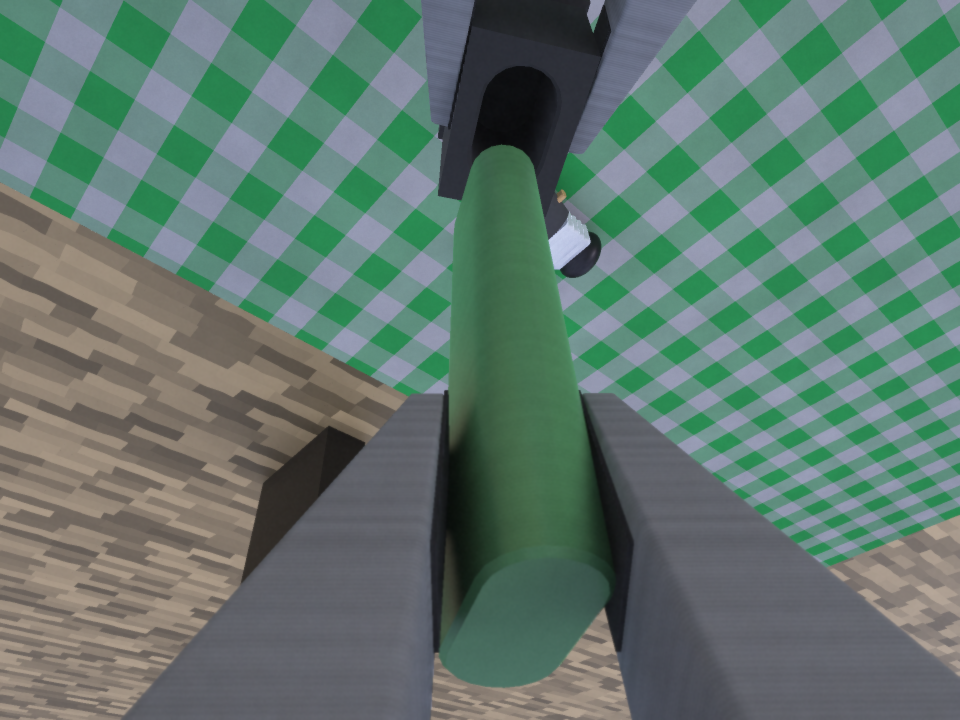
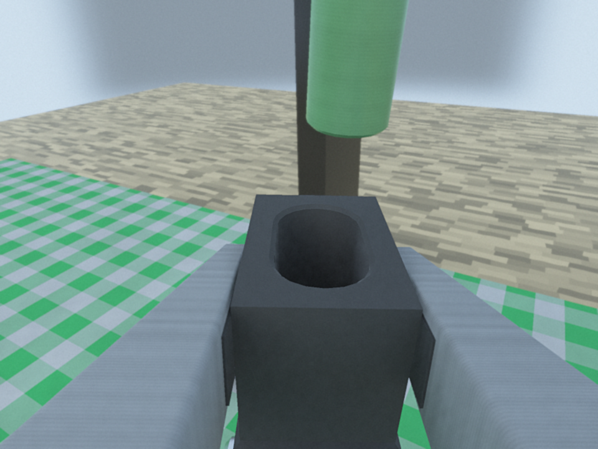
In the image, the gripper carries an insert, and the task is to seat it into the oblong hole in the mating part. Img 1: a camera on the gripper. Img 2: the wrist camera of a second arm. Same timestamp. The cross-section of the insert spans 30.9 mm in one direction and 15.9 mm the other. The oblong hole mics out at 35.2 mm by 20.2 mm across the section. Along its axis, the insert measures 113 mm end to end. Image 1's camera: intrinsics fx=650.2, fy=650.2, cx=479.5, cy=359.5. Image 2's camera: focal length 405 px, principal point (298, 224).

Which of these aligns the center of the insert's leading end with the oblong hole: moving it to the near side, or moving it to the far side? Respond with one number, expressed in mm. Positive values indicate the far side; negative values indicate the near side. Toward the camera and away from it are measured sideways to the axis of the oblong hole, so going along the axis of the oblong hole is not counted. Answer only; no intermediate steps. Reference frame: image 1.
-5.0

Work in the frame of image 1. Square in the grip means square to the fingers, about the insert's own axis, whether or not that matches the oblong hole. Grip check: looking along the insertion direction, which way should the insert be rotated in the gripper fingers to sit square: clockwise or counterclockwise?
Counterclockwise

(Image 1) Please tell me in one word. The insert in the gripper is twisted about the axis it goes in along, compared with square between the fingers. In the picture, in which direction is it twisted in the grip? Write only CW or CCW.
CW

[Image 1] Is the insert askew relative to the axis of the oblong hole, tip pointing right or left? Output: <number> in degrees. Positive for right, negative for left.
-1.3

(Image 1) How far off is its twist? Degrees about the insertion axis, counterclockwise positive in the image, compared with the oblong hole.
-3.7

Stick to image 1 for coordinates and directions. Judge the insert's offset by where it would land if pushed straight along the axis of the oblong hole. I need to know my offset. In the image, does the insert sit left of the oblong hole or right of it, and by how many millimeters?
Left of it, 6.1 mm

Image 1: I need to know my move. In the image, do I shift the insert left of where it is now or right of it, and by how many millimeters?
Right of it, 6.1 mm

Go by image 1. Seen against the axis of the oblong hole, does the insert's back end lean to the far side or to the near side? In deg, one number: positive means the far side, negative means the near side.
-6.7
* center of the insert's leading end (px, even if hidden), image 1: (493, 202)
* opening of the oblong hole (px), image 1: (512, 132)
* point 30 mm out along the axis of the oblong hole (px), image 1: (517, 190)
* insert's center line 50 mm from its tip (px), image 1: (501, 317)
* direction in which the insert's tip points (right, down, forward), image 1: [-0.01, -0.63, 0.78]
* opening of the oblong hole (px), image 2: (320, 238)
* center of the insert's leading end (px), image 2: (345, 111)
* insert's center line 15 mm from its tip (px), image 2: (353, 32)
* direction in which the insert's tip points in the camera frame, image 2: [-0.03, 0.82, 0.57]
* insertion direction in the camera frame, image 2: [-0.02, 0.88, 0.47]
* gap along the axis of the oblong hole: 27.0 mm
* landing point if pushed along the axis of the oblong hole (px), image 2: (337, 225)
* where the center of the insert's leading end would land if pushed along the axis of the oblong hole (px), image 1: (491, 150)

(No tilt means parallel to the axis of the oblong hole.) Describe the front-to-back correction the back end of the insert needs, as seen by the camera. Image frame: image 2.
Leaning away from the camera

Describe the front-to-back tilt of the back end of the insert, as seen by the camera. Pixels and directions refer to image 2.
Leaning toward the camera

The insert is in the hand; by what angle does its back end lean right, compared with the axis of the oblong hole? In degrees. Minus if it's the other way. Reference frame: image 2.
1.4
